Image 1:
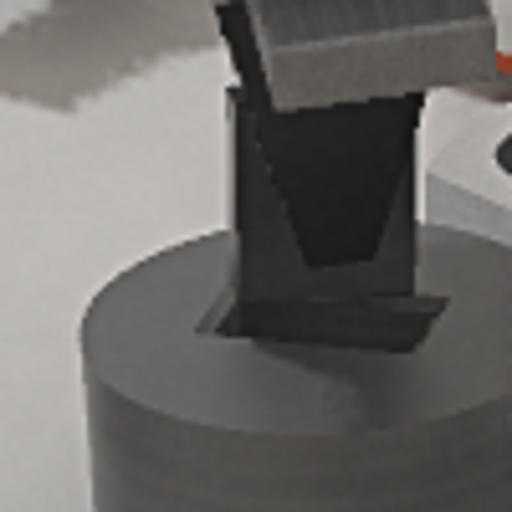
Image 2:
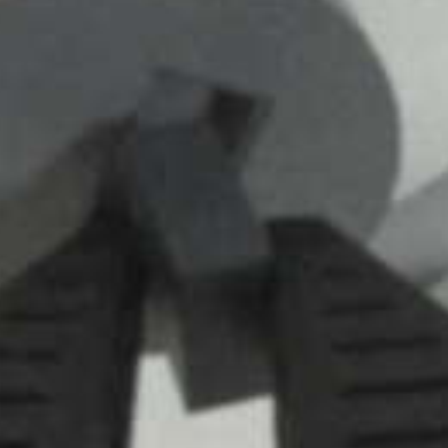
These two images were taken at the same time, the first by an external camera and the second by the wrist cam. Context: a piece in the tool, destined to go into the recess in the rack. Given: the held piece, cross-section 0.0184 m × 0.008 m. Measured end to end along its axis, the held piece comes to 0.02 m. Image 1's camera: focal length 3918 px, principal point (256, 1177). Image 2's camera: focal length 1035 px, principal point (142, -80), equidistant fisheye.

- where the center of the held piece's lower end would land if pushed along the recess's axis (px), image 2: (168, 178)
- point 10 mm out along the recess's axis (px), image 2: (178, 240)
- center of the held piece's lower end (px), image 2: (171, 195)
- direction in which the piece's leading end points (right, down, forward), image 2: [-0.21, -0.40, 0.89]
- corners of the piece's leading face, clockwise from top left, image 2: (124, 128), (207, 113), (213, 254), (138, 269)
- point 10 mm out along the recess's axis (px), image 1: (318, 224)
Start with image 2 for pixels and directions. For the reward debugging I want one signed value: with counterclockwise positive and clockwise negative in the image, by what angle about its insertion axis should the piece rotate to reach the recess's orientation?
-24°
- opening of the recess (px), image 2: (169, 178)
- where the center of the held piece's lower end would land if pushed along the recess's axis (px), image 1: (322, 315)
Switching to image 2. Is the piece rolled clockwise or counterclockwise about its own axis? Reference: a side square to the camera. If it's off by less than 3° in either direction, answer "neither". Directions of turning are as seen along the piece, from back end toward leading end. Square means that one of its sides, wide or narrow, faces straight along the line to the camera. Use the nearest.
clockwise
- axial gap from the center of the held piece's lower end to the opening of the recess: 3 mm
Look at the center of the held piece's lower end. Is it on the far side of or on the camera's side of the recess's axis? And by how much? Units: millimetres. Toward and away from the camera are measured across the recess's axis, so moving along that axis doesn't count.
0 mm
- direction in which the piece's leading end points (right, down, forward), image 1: [0.01, 0.87, 0.49]
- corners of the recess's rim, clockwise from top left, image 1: (239, 283), (436, 301), (407, 348), (207, 329)
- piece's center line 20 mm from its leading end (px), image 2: (227, 340)
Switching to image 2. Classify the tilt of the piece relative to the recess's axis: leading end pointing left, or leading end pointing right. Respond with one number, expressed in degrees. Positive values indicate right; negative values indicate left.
-8
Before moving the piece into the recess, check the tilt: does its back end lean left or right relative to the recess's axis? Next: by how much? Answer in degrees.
right, 8°
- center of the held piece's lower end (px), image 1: (321, 289)
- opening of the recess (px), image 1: (322, 315)
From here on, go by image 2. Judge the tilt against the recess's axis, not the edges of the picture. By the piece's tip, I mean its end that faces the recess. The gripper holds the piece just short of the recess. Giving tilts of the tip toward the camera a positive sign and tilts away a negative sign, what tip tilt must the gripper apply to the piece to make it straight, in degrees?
-4°
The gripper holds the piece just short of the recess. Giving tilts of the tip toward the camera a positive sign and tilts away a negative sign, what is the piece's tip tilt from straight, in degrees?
+4°
